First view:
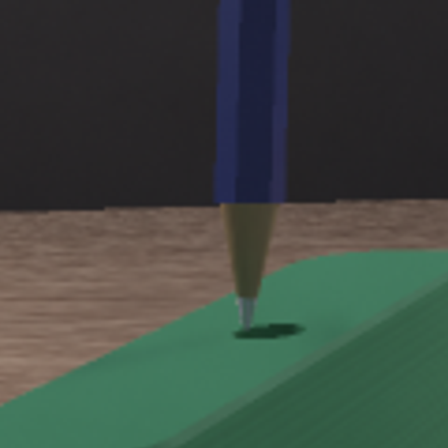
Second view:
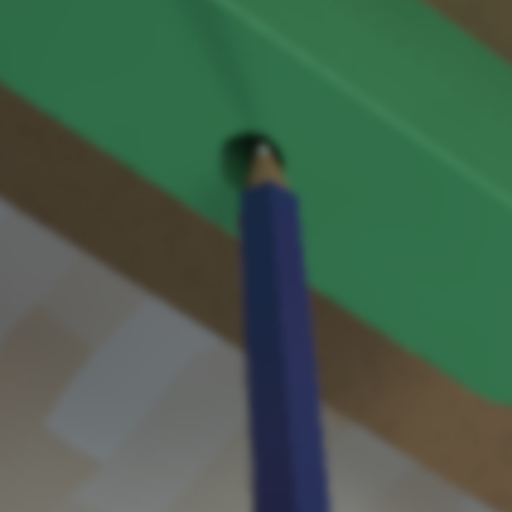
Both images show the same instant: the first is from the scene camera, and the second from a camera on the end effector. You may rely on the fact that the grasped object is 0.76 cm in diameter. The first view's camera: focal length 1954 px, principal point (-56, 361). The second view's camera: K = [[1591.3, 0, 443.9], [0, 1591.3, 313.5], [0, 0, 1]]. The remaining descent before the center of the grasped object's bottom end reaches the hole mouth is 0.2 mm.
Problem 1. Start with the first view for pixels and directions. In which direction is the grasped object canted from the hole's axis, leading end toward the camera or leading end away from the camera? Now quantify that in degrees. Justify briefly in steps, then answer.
If it were straight, the grasped object would be seen about 79° from end-on
It's seen about 88° from end-on
Its back end leans 88 - 79 = 9° away from the camera, so its leading end points toward the camera
Answer: 9° toward
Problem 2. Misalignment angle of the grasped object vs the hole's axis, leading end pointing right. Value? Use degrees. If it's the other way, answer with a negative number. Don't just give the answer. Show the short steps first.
Leading end at (246, 329)
30 mm back along its center line: (253, 51)
If it were straight, that would be at (222, 52)
The difference has a component of 30.9 px right
At about 9.4 px/mm, that's 30.9 / 9.4 = 3.3 mm
Its back end leans asin(3.3 / 30) = 6° that way, so its leading end points left
Answer: -6
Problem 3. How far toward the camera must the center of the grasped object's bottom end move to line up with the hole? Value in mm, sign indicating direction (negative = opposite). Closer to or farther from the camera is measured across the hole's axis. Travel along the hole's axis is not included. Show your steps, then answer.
The first view: leading end at (246, 329), hole at (268, 331)
The second view: leading end at (263, 147), hole at (250, 162)
Let g be the gap along the axis, d the offset away from the first view's camera, and s the offset to the right in the first view
s ≈ -2.4 mm
In the first view it looks 0.4 mm out along the axis: 0.98 g + 0.19 d = 0.4
In the second view it looks 0.9 mm across the axis (right is positive): 1.0 d + 0.08 s = 0.9
Solving: g = 0.2 mm, d = 1.1 mm
Answer: 1.1
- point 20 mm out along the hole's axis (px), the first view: (253, 147)
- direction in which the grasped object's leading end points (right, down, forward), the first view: [-0.02, 1.00, 0.05]
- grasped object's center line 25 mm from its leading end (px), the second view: (271, 263)
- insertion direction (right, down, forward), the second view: [0.00, -0.46, 0.89]
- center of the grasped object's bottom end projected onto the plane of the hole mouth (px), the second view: (263, 146)
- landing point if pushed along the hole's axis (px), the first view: (246, 331)
